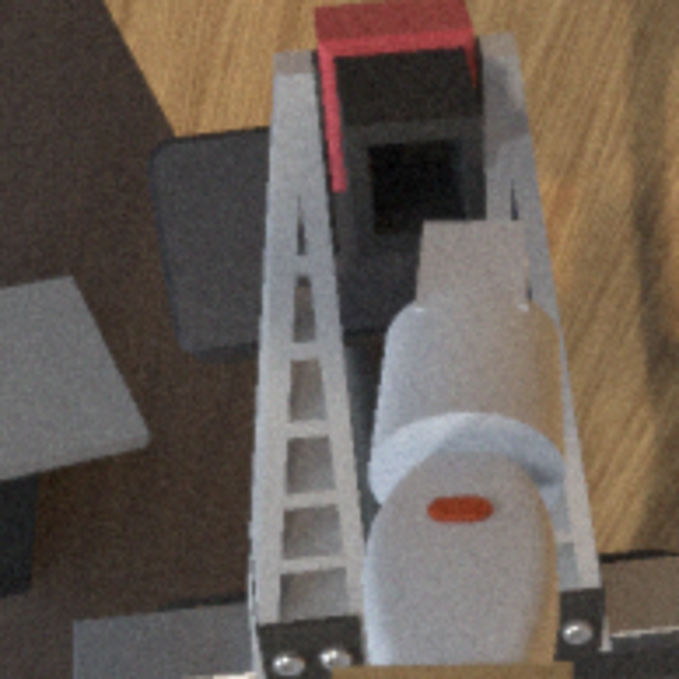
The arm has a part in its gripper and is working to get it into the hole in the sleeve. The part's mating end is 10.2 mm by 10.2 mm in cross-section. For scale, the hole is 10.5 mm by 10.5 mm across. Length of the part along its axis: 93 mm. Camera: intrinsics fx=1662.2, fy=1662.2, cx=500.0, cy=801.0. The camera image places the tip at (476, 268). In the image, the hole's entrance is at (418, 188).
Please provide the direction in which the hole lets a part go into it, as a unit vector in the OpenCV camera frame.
[-0.14, -0.71, 0.69]
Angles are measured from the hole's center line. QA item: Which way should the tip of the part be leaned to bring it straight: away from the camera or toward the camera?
The tip should be leaned 7° toward the camera.
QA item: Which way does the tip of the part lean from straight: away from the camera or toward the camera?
The tip leans 7° away from the camera.
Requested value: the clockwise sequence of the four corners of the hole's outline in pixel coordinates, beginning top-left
(367, 146), (463, 138), (467, 228), (375, 236)
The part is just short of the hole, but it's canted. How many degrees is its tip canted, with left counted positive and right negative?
-7°
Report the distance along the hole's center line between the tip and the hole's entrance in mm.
19.5 mm
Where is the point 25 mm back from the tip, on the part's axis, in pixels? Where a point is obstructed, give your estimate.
(471, 378)
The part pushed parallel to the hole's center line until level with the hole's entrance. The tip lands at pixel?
(454, 182)
